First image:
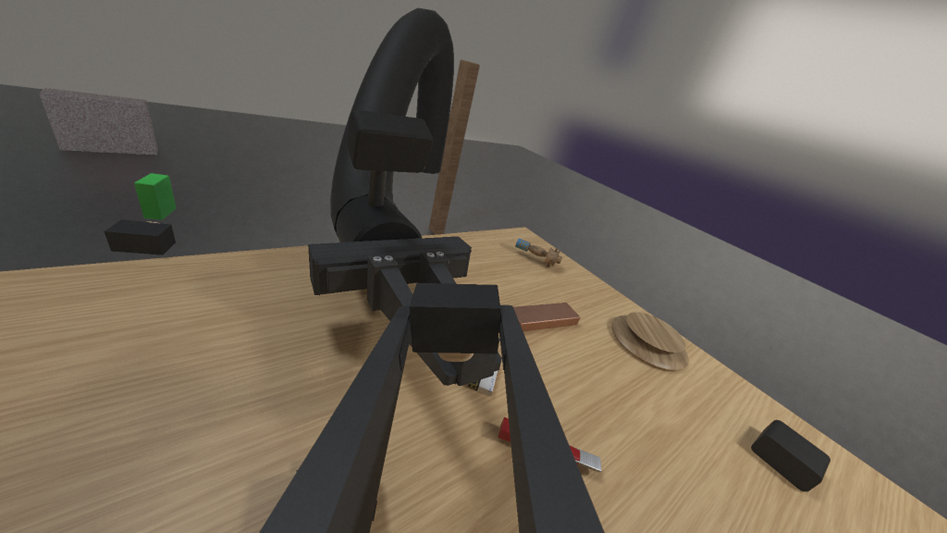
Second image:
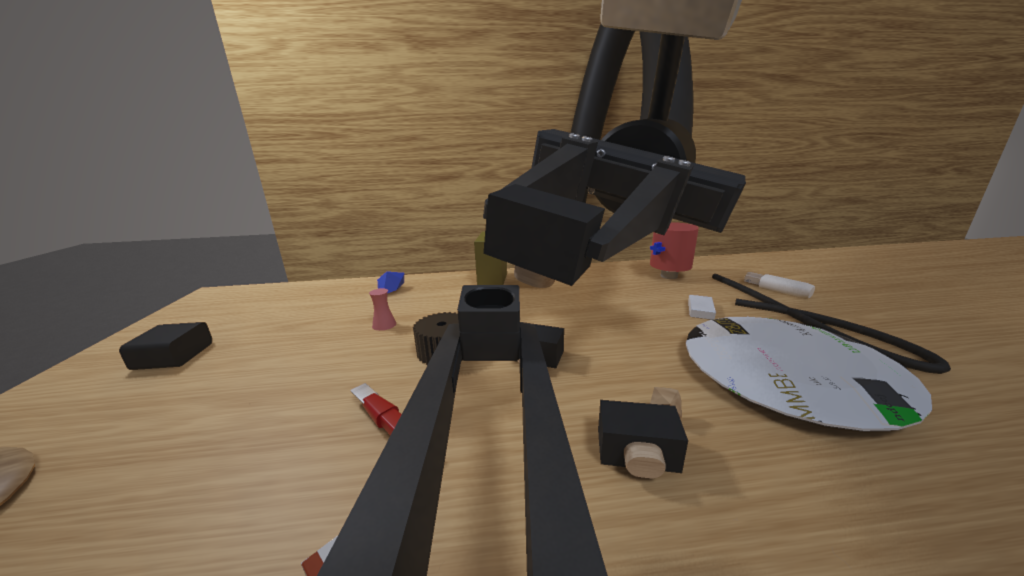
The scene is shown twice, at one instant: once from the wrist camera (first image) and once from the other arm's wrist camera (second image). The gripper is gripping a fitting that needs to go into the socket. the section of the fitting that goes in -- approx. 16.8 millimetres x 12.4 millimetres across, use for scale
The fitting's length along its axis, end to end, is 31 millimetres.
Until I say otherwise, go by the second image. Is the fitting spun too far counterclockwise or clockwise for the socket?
Clockwise
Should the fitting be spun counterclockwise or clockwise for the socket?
Counterclockwise
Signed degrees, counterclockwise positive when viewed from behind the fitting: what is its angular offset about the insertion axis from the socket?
-30
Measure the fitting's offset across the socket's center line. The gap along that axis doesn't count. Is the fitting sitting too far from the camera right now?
Yes
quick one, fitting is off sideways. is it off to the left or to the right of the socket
to the right
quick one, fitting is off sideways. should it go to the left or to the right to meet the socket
to the left
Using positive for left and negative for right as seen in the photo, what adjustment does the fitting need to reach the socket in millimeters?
+16.9 mm
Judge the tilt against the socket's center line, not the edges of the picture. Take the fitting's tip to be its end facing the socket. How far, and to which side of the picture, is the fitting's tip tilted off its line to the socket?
7° to the left
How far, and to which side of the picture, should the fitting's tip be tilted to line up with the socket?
7° to the right
